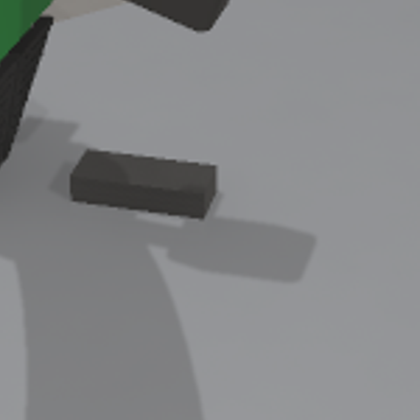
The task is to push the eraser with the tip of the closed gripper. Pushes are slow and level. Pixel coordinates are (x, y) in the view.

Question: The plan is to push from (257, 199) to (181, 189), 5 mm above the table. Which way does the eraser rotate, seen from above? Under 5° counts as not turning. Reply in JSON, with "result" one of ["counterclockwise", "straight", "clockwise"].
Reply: {"result": "straight"}
